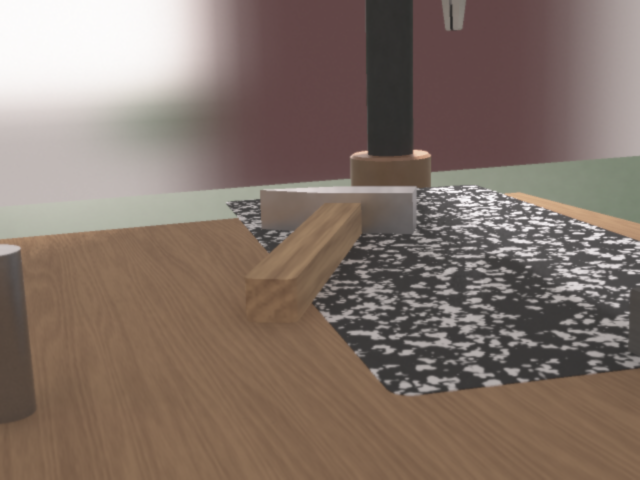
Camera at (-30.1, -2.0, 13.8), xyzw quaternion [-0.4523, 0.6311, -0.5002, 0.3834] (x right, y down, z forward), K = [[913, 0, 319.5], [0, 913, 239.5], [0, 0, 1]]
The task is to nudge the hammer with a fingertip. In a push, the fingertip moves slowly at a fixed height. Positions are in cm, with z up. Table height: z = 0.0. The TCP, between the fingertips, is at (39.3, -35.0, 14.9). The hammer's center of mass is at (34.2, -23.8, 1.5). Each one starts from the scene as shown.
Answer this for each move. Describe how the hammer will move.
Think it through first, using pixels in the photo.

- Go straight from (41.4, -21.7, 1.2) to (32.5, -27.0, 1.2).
Center of mass: (348, 213)
Path: (295, 204) to (396, 217)
Looking along the push, its line passes 1.9 cm left of the center of mass.
Pushing on the left turns it clockwise.
Answer: It slides, and turns clockwise by about 15° (seen from above).

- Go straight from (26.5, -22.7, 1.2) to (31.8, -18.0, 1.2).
Center of mass: (348, 213)
Path: (370, 236) to (282, 229)
Looking along the push, its line passes 5.9 cm left of the center of mass.
Pushing on the left turns it clockwise.
Answer: It slides, and turns clockwise by about 40° (seen from above).

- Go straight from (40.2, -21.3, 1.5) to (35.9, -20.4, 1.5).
Center of mass: (348, 213)
Path: (295, 204) to (299, 213)
Looking along the push, its line passes 3.6 cm right of the center of mass.
Pushing on the right turns it counterclockwise.
Answer: It slides, and turns counterclockwise by about 25° (seen from above).

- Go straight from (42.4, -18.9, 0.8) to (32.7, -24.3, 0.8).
Center of mass: (348, 213)
Path: (259, 210) to (361, 225)
Looking along the push, its line passes 0.3 cm right of the center of mass.
The fingertip meets that side 41° from head-on, so it slides along it, and the force ends up right of the center of mass.
That turns it counterclockwise.
Answer: It slides, and turns counterclockwise by about 25° (seen from above).

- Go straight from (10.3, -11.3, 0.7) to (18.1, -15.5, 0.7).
Center of mass: (348, 213)
Path: (263, 332) to (302, 284)
Looking along the push, its line passes 0.3 cm right of the center of mass.
That leaves almost no lever to turn it.
Answer: It slides along with almost no turn.

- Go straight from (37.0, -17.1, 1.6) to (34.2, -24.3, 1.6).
Center of mass: (348, 213)
Path: (252, 214) to (354, 212)
Looking along the push, its line passes 0.2 cm left of the center of mass.
That leaves almost no lever to turn it.
Answer: It slides along with almost no turn.

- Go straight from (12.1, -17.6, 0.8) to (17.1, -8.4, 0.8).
Center of mass: (348, 213)
Path: (375, 305) to (179, 301)
Looking along the push, its line passes 22.3 cm left of the center of mass.
Pushing on the left turns it clockwise.
Answer: It slides, and turns clockwise by about 15° (seen from above).

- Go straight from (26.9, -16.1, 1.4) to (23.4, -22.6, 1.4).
Center of mass: (348, 213)
Path: (273, 242) to (385, 244)
Looking along the push, its line passes 10.0 cm right of the center of mass.
Pushing on the right turns it counterclockwise.
Answer: It slides, and turns counterclockwise by about 30° (seen from above).
